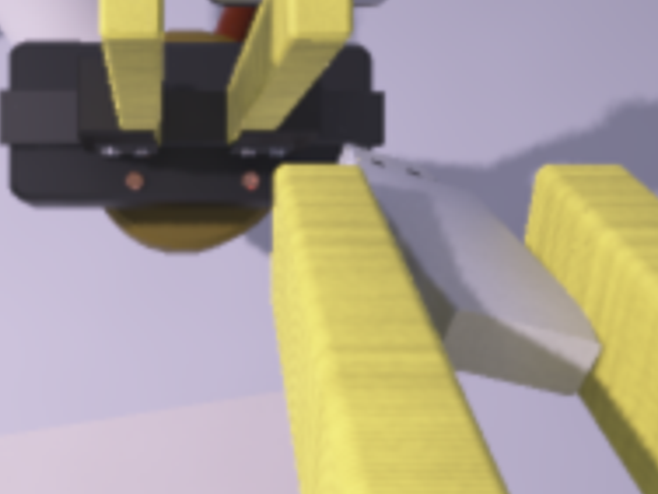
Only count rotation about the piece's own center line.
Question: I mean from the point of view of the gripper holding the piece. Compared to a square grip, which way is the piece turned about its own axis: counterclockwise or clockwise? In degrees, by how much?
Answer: clockwise, 17 deg
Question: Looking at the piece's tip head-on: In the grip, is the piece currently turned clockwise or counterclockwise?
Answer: counterclockwise
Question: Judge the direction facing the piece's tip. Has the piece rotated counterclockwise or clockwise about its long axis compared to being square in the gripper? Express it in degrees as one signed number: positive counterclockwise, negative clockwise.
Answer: 17
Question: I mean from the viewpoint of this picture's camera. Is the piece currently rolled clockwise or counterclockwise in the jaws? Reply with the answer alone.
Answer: clockwise
